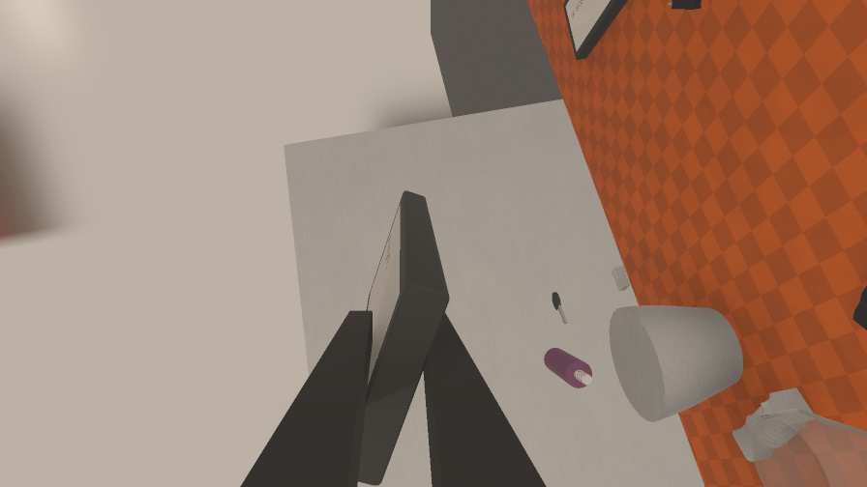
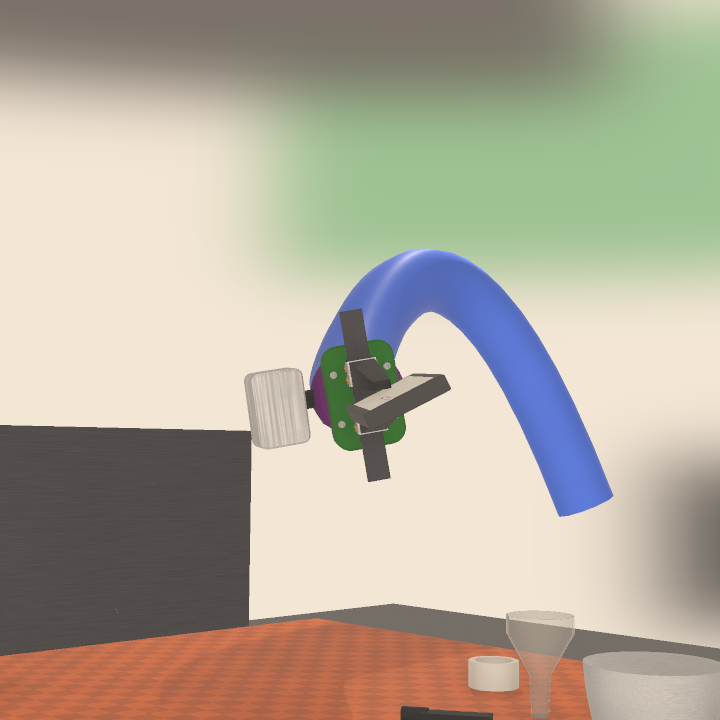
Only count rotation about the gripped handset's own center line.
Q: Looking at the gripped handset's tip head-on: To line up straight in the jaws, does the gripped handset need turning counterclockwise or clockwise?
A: clockwise
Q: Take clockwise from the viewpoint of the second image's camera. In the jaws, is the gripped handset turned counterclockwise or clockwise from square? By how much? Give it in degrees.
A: counterclockwise, 17°
